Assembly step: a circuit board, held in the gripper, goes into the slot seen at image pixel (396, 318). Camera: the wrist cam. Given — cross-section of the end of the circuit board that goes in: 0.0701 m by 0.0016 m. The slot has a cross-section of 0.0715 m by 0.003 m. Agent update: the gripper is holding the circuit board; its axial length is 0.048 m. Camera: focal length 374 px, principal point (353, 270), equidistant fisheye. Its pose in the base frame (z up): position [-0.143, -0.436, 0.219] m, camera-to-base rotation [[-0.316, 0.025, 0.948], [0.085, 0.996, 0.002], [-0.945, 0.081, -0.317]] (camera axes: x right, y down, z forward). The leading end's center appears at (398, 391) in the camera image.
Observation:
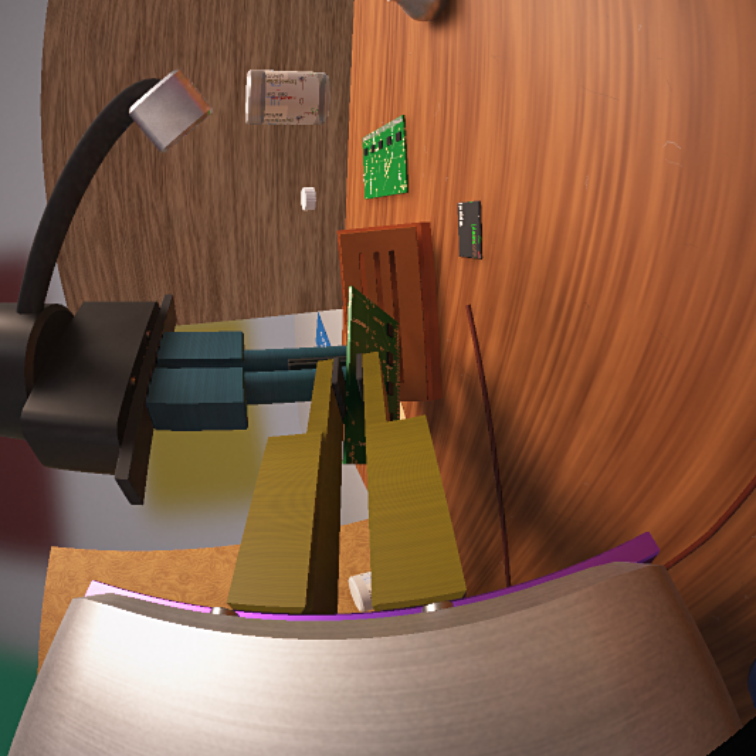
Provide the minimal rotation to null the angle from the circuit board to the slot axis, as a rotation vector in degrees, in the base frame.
[-15, -18, -25]

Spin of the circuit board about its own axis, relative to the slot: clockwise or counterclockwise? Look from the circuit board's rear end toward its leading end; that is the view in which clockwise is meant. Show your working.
Across its leading end, its midline runs from (397, 326) to (398, 460)
Matched to the slot, that would run from (402, 325) to (393, 460)
So it's rolled about 5° counterclockwise
Final answer: Counterclockwise

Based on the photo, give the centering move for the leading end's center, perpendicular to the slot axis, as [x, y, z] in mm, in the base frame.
[0.6, -32.5, 0.9]

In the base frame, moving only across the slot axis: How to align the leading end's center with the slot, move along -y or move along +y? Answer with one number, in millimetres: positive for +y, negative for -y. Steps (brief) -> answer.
Move right ≈ -3.9 mm, along [-0.51, 0.09, -0.86]
Move toward the bottom of the picture ≈ -32.3 mm, along [0.04, 1.00, 0.07]
y: -3.9 × 0.09 + -32.3 × 1.0 = -32.7 mm
Final answer: -32.7

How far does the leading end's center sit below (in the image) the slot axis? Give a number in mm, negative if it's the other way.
32.3

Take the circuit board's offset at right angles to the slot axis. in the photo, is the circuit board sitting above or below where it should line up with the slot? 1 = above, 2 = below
2

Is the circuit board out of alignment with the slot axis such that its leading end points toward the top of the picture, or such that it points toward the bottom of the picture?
Down

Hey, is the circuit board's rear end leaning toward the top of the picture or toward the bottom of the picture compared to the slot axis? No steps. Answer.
Up

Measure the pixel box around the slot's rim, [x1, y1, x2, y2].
[388, 250, 403, 382]

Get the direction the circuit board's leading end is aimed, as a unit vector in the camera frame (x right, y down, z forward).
[0.50, 0.43, 0.75]

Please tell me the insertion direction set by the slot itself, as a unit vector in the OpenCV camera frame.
[0.21, -0.02, 0.98]

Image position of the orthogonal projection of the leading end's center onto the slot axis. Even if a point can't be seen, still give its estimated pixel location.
(391, 325)

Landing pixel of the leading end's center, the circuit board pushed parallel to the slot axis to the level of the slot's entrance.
(402, 376)
